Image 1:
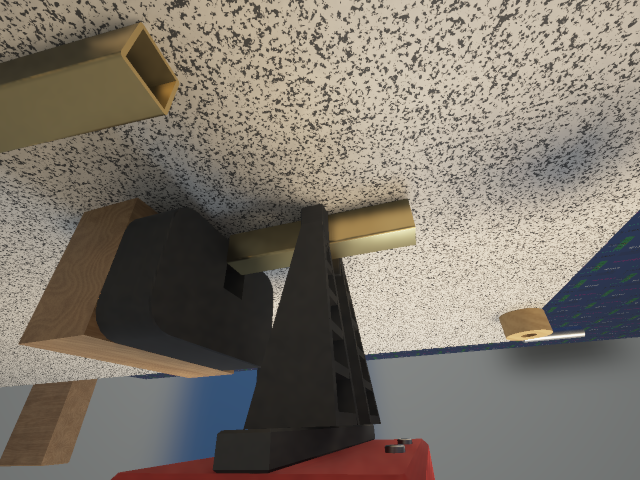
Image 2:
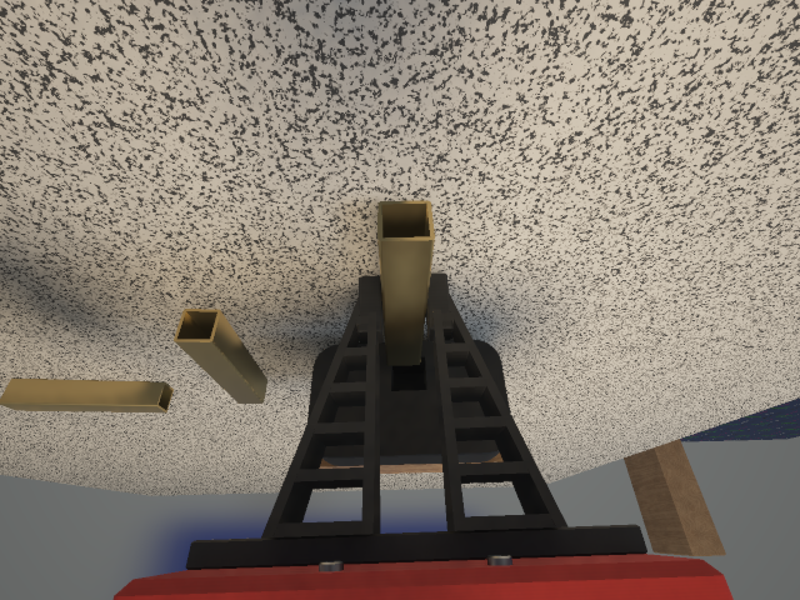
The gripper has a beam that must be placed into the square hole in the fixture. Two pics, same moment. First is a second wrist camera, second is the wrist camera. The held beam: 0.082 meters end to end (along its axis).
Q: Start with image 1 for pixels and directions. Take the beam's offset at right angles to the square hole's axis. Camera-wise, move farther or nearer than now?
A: Nearer
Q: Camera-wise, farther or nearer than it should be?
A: Farther
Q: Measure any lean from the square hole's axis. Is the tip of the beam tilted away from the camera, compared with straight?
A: No
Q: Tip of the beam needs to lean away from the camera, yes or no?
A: Yes
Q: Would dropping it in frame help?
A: Yes
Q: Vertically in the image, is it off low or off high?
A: High
